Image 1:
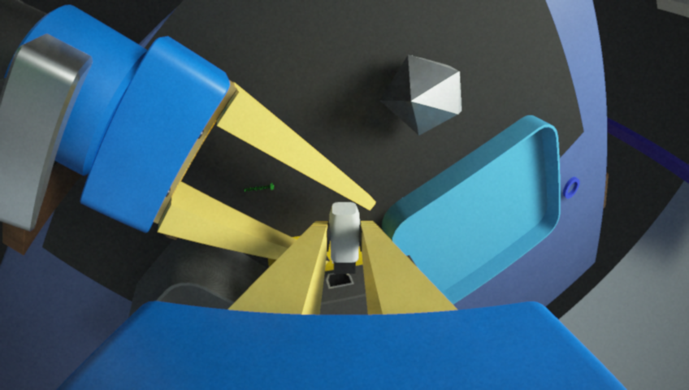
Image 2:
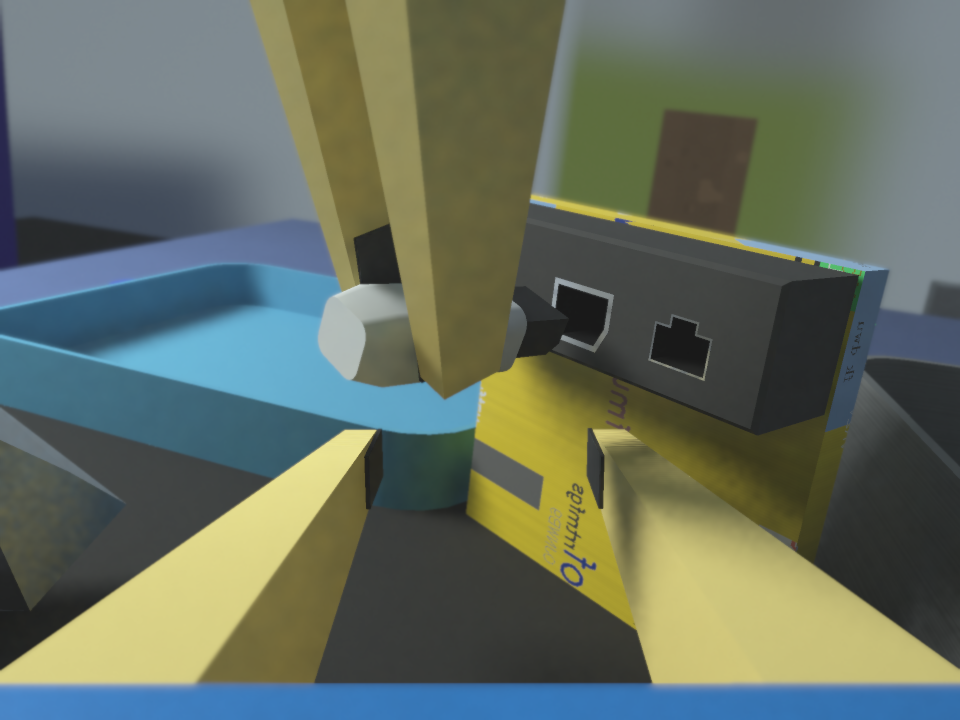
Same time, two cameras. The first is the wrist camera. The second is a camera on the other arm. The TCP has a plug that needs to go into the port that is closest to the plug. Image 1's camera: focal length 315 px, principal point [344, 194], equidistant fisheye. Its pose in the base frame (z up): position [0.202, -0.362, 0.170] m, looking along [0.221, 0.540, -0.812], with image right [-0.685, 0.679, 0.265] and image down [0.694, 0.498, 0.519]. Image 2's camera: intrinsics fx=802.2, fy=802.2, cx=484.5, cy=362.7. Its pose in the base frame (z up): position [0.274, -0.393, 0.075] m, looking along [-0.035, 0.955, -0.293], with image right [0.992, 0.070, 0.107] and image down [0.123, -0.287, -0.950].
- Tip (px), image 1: [344, 268]
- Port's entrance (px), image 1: [339, 279]
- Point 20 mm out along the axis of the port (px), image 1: [339, 256]
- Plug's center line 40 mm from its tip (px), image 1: [344, 219]
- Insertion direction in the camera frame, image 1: [-0.02, 0.85, 0.53]
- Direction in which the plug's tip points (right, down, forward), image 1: [0.00, 0.82, 0.57]
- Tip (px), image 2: [539, 322]
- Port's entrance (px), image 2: [579, 315]
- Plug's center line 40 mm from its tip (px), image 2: [379, 335]
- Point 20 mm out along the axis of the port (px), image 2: [507, 323]
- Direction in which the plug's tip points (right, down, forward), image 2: [0.73, -0.09, 0.67]
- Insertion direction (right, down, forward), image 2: [0.76, -0.11, 0.64]
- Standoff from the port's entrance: 7.2 mm
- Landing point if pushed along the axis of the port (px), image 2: [564, 319]
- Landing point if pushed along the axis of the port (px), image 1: [344, 276]

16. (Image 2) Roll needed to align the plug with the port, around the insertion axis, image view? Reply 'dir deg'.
ccw 15

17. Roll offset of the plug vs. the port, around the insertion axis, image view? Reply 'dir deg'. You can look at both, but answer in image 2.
cw 15

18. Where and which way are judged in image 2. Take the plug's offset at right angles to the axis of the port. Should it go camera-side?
Yes.

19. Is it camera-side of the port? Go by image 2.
No.

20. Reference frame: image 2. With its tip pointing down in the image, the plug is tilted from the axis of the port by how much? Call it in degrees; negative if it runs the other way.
1

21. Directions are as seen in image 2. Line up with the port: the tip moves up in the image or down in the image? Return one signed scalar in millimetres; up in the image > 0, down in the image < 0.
0.5

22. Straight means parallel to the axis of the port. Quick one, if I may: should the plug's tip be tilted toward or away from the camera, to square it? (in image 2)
Toward

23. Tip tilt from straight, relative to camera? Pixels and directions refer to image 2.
3° away from the camera.

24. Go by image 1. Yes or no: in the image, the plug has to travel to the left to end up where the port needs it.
Yes

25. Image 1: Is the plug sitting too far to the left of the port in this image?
No
